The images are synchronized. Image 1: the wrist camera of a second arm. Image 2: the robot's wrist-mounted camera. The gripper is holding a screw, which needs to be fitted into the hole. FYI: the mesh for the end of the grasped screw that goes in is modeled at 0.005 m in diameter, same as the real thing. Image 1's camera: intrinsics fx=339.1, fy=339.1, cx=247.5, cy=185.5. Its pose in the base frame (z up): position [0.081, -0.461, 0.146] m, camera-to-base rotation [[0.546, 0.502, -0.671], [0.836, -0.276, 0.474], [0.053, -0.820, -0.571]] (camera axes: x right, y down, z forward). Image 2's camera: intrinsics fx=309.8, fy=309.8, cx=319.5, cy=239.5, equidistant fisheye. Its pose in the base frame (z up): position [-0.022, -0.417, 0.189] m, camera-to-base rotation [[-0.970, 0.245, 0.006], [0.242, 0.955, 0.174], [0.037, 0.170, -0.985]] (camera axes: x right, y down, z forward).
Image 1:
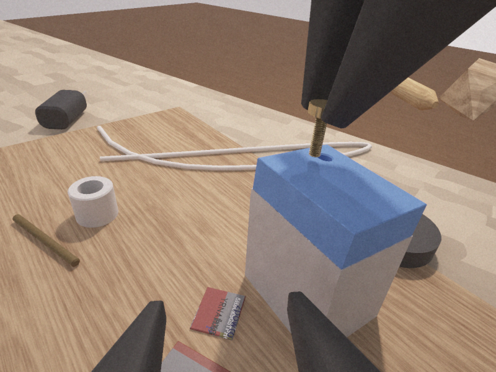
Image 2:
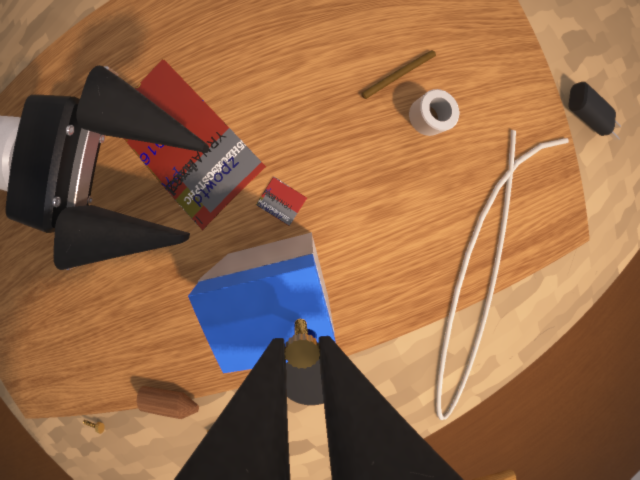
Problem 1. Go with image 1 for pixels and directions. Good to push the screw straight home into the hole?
Not yet. Tilt the screw's back end 3° right, pivoting on its tip. Shift the screw 0.5 cm right and 0.7 cm away from the camera. Then push it straight in.
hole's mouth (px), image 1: (325, 157)
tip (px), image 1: (314, 155)
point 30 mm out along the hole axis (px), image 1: (344, 89)
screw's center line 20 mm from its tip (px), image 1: (323, 108)
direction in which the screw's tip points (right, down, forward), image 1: [-0.08, 0.85, 0.52]
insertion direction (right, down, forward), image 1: [-0.13, 0.84, 0.53]
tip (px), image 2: (300, 323)
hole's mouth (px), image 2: (307, 336)
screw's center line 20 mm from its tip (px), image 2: (302, 351)
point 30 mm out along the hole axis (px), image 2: (310, 383)
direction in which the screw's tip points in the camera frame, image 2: [-0.08, -0.22, 0.97]
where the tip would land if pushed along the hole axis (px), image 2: (300, 320)
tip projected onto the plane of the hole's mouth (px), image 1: (312, 161)
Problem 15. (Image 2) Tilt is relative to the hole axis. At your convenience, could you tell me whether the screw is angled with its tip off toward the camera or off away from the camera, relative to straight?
Away
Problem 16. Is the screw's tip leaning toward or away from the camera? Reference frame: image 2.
It's leaning away from the camera.
